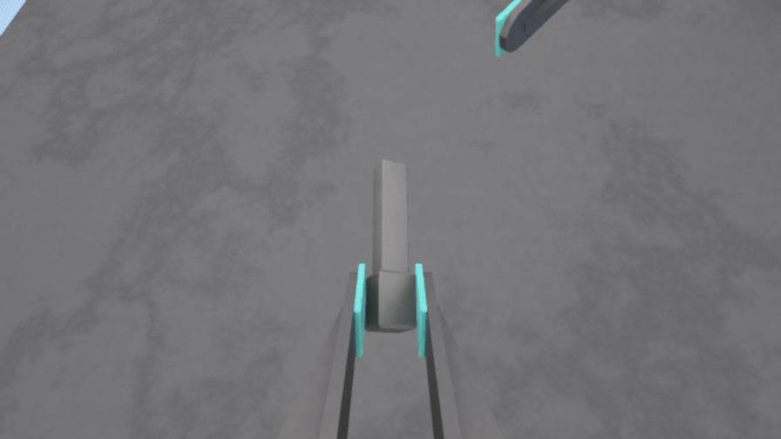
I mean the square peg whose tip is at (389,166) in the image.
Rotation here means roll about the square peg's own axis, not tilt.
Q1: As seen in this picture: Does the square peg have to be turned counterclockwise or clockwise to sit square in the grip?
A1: Counterclockwise
